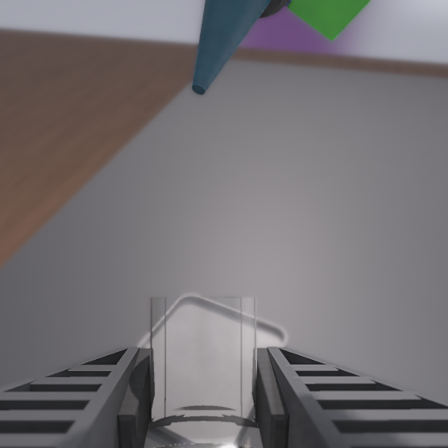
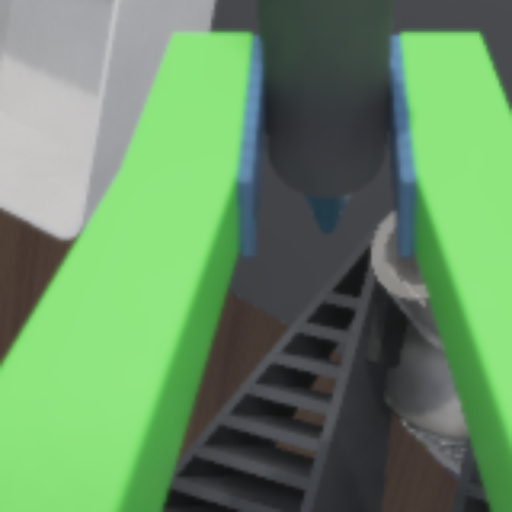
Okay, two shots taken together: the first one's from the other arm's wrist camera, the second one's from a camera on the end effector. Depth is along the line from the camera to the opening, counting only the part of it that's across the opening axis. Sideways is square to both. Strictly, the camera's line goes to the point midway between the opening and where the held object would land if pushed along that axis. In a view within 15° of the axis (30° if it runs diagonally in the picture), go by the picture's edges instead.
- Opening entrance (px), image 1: (203, 297)
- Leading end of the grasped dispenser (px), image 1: (198, 90)
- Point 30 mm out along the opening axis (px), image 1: (202, 106)
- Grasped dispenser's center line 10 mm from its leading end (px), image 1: (223, 28)
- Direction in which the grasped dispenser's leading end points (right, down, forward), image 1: [-0.34, 0.92, -0.18]
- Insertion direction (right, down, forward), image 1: [0.00, 1.00, -0.03]
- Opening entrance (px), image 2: (422, 247)
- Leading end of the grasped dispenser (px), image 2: (327, 227)
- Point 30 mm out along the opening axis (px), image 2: (350, 146)
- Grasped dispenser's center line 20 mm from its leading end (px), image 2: (326, 141)
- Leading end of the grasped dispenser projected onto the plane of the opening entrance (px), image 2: (396, 313)
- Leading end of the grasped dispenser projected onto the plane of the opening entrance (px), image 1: (198, 296)

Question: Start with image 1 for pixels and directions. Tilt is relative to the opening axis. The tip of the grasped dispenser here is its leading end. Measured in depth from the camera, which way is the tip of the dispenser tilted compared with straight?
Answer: Toward the camera

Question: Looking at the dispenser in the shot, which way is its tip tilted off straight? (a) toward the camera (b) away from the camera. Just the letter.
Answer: a

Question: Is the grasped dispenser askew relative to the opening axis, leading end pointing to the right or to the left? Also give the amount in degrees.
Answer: 20° left

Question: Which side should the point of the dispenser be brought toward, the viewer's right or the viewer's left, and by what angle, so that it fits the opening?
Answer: The viewer's right, 20°

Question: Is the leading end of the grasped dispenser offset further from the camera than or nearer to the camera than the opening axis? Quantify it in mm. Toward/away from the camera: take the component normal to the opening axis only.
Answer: 10.6 mm nearer
